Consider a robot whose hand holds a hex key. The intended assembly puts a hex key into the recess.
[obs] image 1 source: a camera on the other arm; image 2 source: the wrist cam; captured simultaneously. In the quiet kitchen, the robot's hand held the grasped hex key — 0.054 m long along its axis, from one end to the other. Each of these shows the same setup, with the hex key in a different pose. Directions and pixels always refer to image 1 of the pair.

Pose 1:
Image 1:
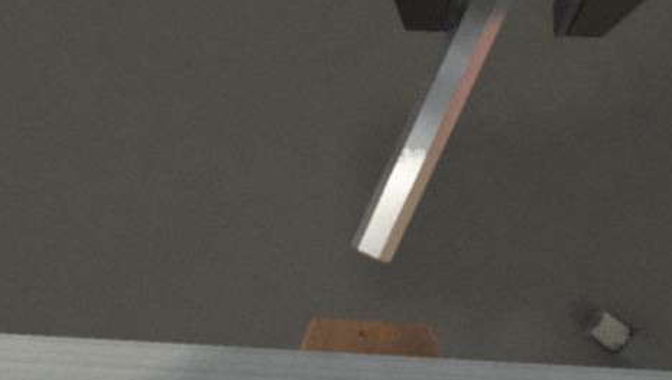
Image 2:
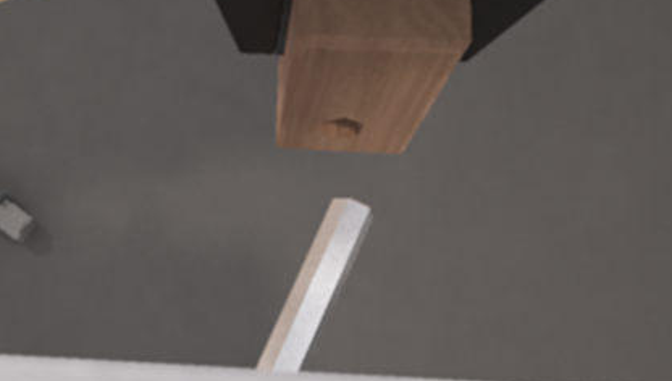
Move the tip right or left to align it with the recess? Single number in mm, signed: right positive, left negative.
+2
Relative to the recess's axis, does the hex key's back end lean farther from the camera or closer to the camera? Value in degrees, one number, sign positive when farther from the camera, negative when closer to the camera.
+3
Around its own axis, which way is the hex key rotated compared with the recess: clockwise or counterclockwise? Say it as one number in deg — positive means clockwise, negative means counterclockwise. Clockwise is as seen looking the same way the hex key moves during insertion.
-21

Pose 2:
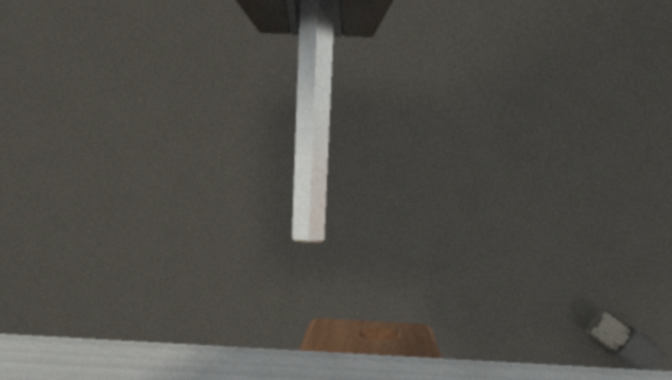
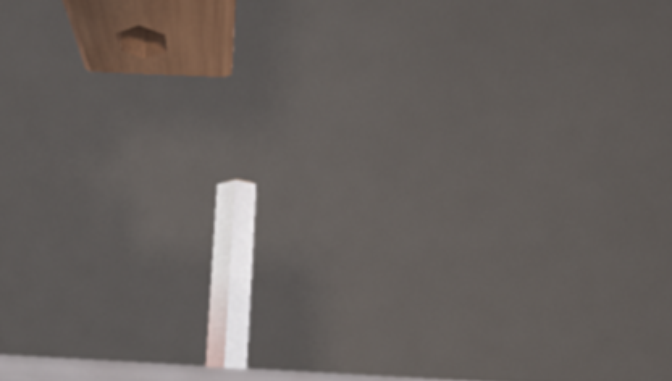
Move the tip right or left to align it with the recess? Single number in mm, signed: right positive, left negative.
+13
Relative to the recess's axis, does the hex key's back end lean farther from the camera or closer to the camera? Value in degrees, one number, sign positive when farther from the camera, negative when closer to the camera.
+1
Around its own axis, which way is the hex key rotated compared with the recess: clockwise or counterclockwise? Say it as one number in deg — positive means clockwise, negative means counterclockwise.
-8

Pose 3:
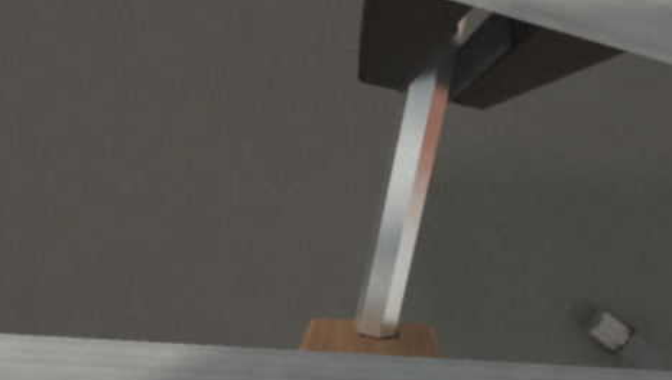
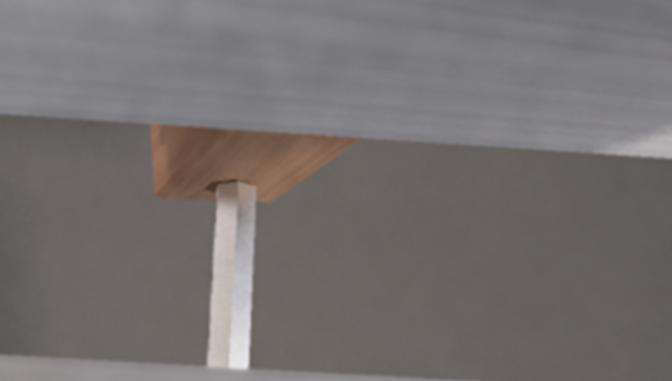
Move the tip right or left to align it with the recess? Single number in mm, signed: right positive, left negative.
+1
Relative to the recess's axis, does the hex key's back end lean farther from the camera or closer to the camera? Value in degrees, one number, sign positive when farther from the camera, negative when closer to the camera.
-2
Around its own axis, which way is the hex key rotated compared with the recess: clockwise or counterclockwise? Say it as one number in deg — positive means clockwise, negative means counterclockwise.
-16

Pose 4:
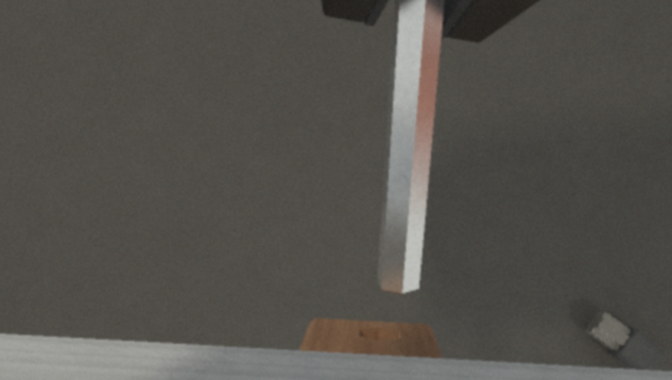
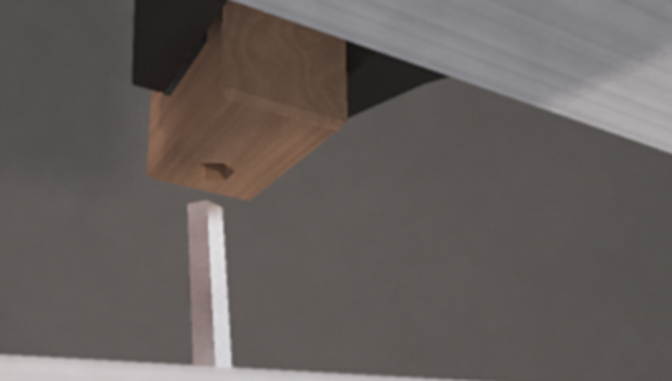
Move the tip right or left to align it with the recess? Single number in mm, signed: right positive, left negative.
-2
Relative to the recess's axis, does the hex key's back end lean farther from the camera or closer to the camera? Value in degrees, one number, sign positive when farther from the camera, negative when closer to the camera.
-10
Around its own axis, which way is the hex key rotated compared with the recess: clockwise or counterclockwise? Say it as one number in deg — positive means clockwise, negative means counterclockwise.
-10

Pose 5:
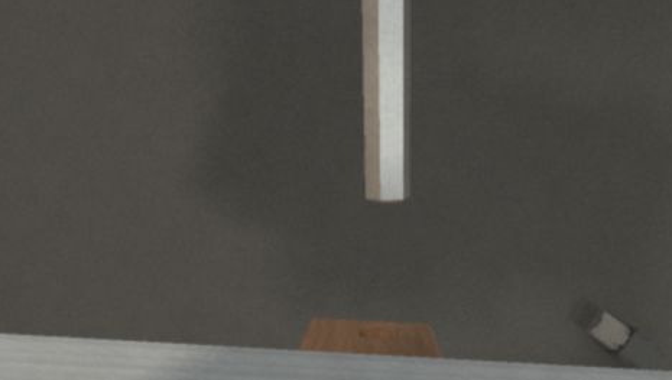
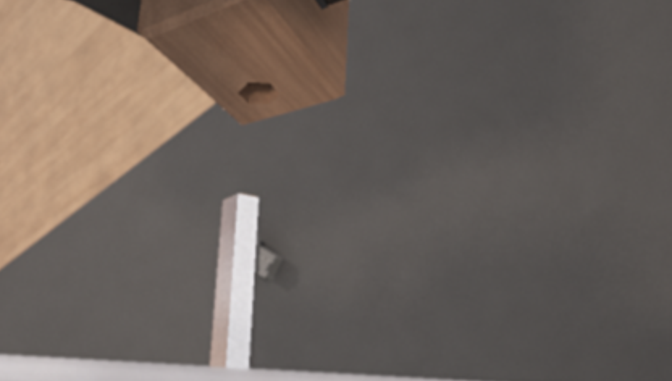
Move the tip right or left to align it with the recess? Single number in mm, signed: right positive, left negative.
0
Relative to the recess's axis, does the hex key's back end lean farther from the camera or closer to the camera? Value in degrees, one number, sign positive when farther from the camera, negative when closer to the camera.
-4
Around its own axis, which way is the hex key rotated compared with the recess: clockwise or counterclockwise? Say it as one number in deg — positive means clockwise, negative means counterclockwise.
+19
